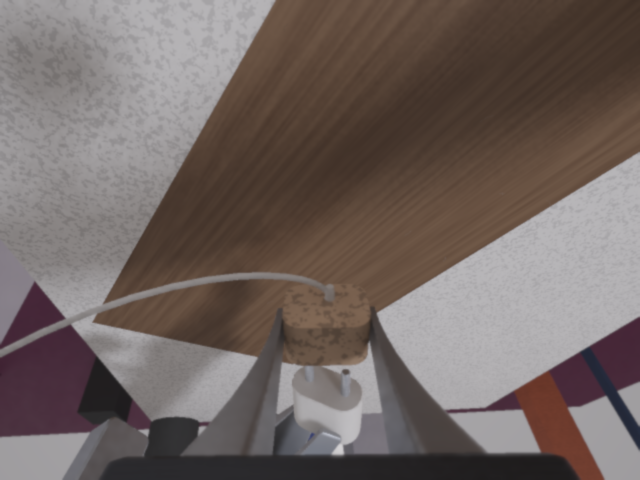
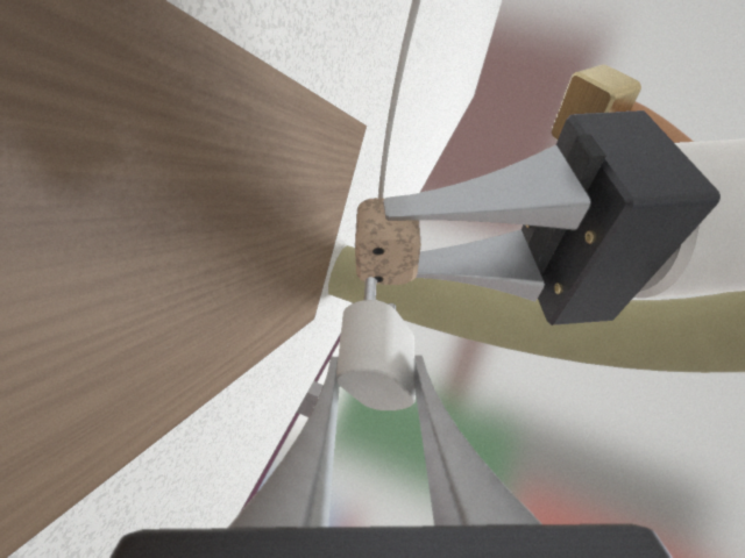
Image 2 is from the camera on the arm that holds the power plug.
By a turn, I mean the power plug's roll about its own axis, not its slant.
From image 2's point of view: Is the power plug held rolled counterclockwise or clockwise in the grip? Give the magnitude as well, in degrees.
counterclockwise, 26 deg
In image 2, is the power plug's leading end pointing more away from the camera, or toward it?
away
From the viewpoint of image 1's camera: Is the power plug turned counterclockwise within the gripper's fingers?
no
